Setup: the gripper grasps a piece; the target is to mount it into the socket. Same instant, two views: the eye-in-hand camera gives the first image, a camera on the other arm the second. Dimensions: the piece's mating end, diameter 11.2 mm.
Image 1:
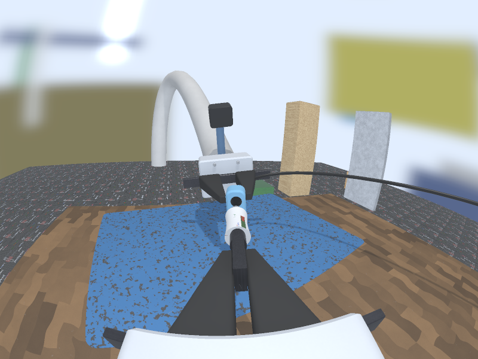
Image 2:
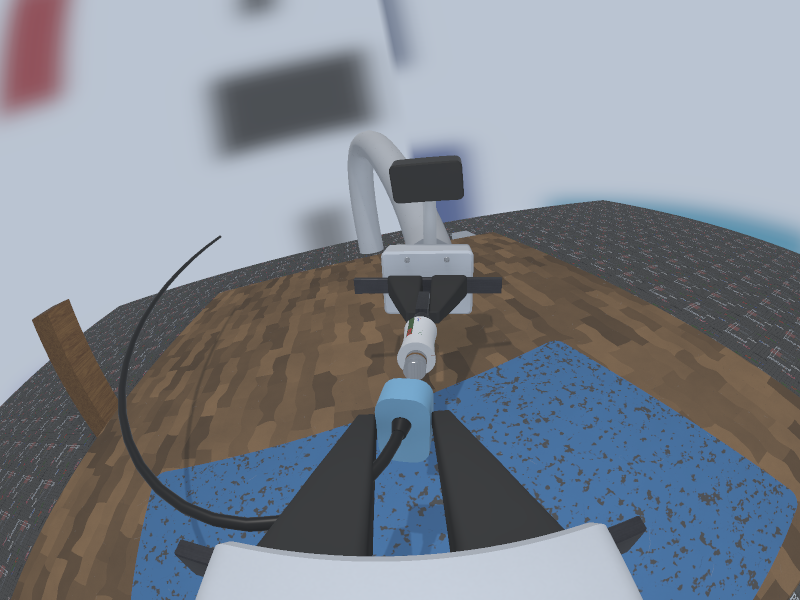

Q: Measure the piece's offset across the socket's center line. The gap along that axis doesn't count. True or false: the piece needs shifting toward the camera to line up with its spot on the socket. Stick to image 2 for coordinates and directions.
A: False
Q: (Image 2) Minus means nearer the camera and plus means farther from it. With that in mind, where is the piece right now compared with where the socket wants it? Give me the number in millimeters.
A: -1.1 mm
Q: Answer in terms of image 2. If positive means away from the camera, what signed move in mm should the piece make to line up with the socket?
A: +1.1 mm
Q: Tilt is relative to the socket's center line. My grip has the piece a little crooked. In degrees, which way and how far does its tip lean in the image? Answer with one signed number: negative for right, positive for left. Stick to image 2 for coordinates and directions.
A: -3°
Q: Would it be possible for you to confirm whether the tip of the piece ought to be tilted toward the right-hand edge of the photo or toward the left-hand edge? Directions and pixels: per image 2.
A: It ought to be tilted toward the left-hand edge.
